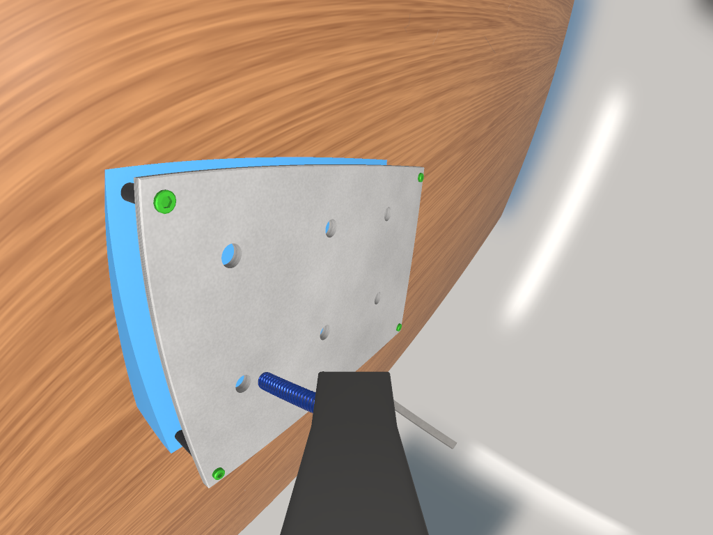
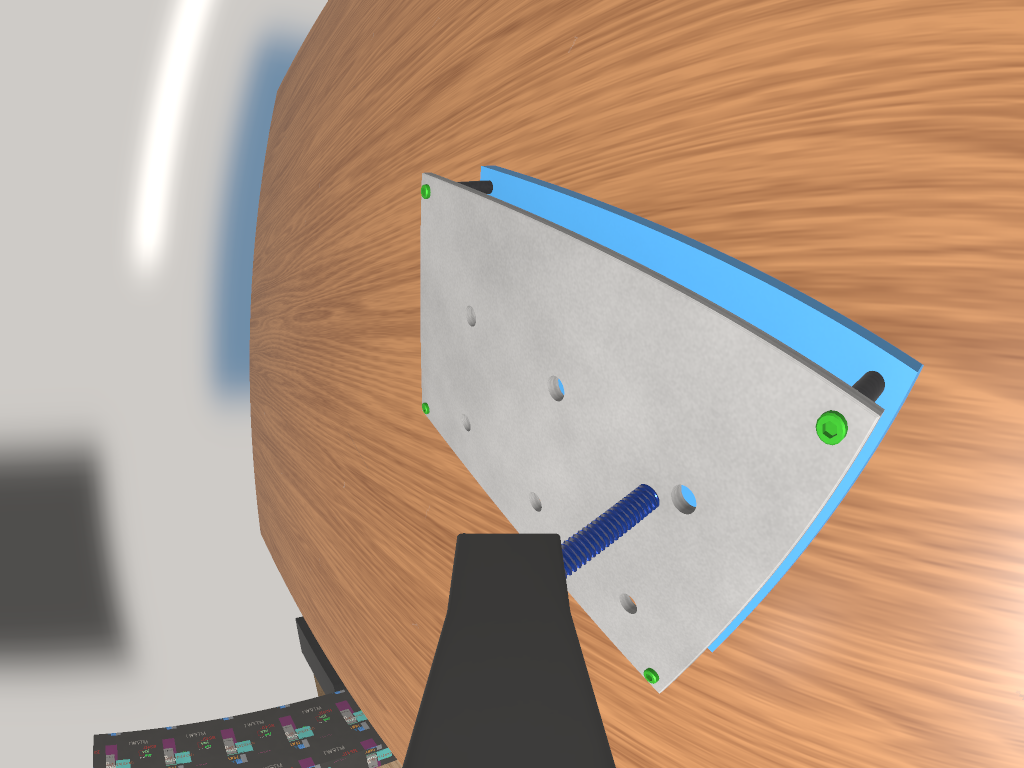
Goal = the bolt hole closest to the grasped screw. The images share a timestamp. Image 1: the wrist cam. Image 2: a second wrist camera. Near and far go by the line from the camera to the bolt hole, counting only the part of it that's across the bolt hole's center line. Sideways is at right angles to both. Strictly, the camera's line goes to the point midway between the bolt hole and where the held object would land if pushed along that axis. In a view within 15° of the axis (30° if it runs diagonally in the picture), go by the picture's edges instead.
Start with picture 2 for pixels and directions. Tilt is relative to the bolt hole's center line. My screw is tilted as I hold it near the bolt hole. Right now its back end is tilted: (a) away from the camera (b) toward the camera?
a

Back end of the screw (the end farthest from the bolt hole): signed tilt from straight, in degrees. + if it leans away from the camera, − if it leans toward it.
9.9°

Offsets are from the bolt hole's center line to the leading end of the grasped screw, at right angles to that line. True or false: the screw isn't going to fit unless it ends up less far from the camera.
True

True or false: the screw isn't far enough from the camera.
False

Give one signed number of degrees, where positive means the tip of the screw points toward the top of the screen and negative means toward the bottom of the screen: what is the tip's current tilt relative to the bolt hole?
6.4

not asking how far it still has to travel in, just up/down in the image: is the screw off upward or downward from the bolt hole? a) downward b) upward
b

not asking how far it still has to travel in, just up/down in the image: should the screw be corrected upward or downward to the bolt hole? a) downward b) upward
a
